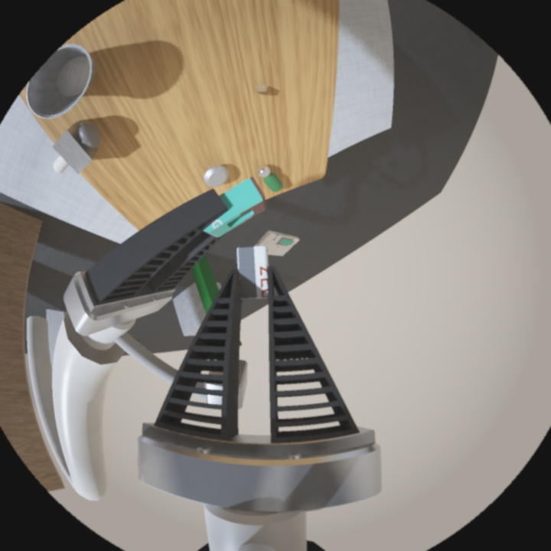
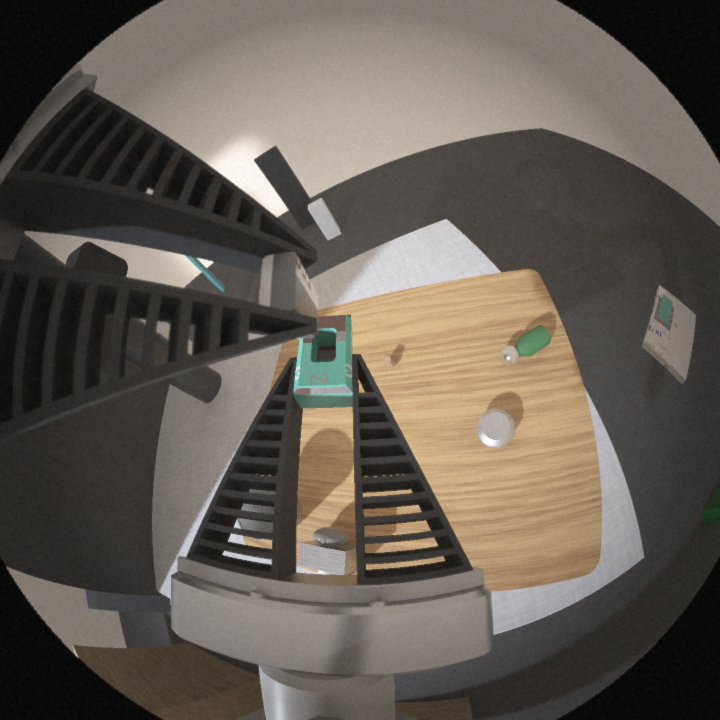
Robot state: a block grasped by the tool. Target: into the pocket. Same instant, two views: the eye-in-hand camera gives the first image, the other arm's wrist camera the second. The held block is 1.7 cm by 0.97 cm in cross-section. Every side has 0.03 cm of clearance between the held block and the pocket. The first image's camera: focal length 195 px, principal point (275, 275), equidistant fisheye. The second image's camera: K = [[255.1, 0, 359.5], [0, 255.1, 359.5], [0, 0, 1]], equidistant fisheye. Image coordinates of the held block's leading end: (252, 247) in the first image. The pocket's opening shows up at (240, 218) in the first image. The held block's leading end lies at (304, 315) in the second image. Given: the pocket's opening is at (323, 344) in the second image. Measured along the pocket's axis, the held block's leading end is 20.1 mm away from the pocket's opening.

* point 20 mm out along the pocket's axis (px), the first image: (256, 246)
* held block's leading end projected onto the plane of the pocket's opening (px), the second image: (314, 348)
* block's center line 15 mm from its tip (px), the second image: (292, 300)
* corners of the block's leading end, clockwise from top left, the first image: (236, 247), (266, 245), (267, 247), (240, 249)
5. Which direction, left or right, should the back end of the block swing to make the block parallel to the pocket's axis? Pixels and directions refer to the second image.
right
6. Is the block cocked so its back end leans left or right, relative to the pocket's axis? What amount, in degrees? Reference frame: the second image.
8° left
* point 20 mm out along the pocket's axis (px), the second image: (315, 310)
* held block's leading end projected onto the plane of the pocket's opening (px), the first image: (236, 219)
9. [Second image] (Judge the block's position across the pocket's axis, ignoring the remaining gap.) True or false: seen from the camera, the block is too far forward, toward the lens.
True
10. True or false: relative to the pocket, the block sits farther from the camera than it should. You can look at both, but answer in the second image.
False
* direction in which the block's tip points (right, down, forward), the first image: [-0.06, -1.00, -0.01]
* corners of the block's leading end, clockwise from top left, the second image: (292, 294), (318, 292), (318, 337), (291, 339)
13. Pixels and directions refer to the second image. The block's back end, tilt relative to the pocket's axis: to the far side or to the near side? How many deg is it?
25° to the near side
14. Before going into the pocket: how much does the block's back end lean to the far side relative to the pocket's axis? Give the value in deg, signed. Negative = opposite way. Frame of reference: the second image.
-25
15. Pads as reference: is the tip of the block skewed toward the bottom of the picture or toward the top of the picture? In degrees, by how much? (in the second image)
0°
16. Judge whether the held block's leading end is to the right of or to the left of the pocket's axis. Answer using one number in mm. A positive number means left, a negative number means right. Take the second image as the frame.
4.2
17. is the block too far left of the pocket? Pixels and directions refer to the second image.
yes
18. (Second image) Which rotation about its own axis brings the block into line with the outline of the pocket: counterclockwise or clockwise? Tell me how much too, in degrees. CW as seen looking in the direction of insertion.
0°
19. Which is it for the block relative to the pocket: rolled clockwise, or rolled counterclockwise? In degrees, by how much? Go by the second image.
0°
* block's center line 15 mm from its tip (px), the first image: (254, 273)
